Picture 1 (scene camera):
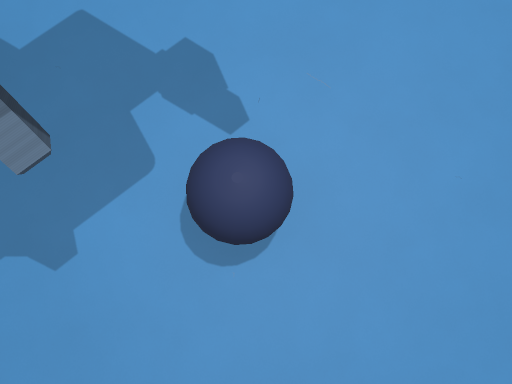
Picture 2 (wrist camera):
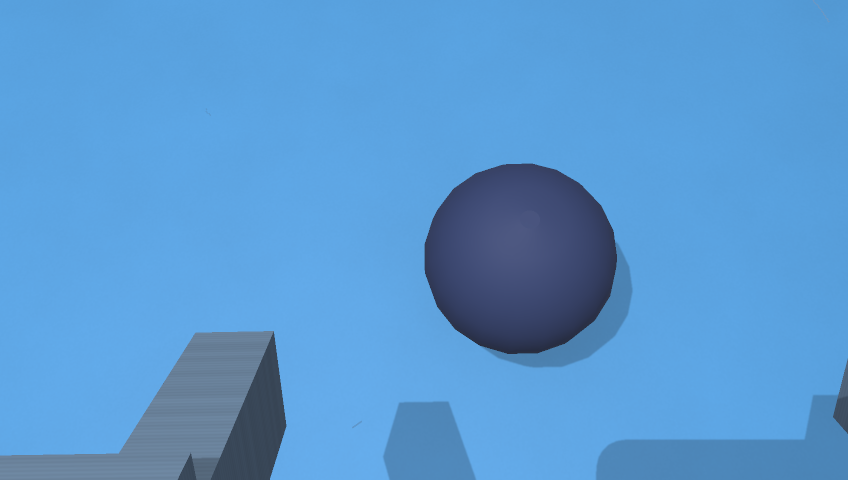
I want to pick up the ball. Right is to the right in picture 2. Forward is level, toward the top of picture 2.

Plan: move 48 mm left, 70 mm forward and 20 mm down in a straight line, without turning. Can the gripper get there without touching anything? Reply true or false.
true
